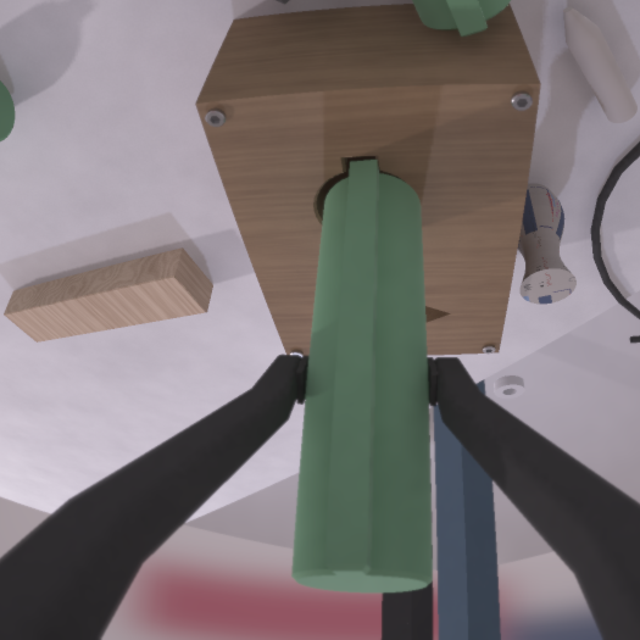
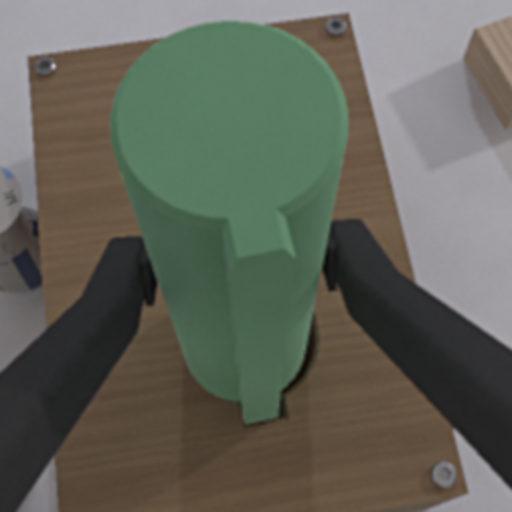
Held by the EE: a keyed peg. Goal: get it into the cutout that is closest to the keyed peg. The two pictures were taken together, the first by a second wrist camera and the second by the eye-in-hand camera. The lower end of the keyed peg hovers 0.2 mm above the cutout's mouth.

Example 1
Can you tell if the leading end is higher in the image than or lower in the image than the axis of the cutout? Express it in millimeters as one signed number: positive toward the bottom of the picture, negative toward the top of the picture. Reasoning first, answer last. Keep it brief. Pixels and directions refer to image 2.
Leading end at (244, 341), cutout at (252, 337)
Gap along the axis ≈ 0.2 mm
Pushed straight in, it lands at (244, 341)
Its miss has a component of 4.6 px toward the bottom of the picture
Scale that way ≈ 3.6 px/mm
Offset = 4.6 / 3.6 = 1.3 mm
So: 1.3

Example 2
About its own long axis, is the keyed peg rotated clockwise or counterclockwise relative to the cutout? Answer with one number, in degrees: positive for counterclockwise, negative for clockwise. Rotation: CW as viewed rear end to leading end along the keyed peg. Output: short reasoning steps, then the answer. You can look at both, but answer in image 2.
Across its leading end, its midline runs from (189, 353) to (298, 329)
Matched to the cutout, that would run from (188, 350) to (299, 332)
So it's rolled about 3° counterclockwise
So: 3

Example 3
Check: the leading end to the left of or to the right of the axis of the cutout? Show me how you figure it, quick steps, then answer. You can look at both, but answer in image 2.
Leading end at (244, 341), cutout at (252, 337)
Gap along the axis ≈ 0.2 mm
Pushed straight in, it lands at (244, 341)
Its miss has a component of 8.1 px left
Scale that way ≈ 3.68 px/mm
Offset = 8.1 / 3.68 = 2.2 mm
So: Left

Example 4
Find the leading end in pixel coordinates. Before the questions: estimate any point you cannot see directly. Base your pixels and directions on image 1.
(372, 206)

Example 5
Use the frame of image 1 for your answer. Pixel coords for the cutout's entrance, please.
(365, 208)

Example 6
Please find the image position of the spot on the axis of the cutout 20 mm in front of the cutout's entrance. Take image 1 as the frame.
(364, 252)

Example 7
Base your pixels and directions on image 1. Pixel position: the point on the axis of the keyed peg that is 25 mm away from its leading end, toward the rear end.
(371, 262)

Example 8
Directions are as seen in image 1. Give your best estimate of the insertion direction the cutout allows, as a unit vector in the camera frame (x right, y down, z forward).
[0.02, -0.79, 0.62]

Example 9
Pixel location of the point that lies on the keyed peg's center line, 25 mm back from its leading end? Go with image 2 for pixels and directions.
(242, 315)

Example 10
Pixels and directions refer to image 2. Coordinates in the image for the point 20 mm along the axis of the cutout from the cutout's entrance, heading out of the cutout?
(251, 316)

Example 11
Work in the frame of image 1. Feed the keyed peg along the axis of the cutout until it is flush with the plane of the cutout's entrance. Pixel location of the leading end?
(372, 206)
